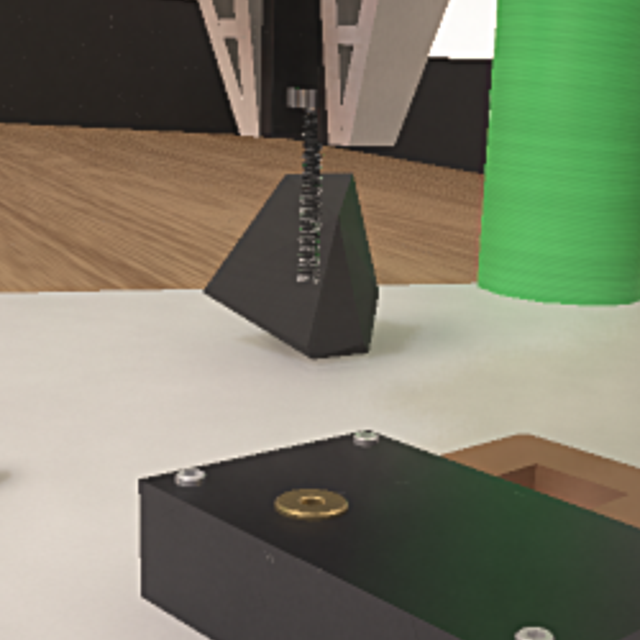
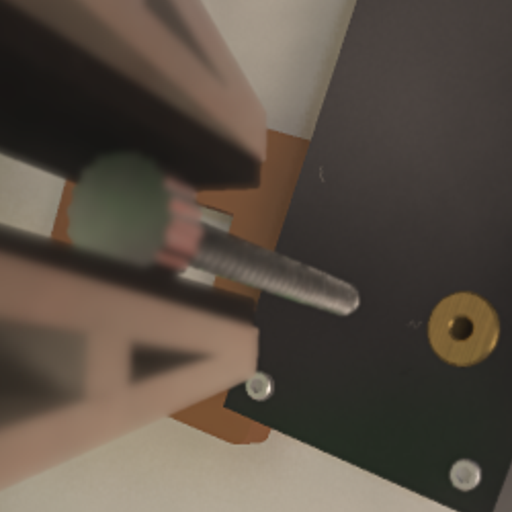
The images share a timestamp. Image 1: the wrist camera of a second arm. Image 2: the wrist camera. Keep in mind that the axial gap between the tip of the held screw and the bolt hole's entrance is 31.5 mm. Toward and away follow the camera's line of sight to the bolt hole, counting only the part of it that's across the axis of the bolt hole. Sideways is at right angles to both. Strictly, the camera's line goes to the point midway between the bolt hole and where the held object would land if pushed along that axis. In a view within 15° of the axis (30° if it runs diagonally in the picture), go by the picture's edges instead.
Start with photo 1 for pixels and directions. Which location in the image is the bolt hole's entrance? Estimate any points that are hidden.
(311, 500)
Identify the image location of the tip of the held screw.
(308, 281)
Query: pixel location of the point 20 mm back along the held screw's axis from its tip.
(312, 129)
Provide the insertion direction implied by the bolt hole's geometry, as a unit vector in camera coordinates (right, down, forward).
[-0.07, 0.95, 0.32]
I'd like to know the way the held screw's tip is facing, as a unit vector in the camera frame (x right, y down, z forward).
[-0.07, 0.95, 0.32]
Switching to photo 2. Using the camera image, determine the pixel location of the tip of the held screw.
(345, 299)
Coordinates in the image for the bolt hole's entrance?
(461, 328)
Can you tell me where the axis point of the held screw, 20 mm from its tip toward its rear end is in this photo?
(184, 240)
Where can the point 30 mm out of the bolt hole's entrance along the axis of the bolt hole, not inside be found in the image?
(357, 282)
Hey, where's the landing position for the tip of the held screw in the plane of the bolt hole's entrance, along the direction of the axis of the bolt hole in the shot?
(458, 341)
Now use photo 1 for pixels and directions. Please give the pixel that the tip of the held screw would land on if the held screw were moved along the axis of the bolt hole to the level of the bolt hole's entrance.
(302, 497)
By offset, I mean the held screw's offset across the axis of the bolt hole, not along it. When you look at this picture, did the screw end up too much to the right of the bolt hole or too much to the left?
left
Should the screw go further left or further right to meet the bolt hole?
right
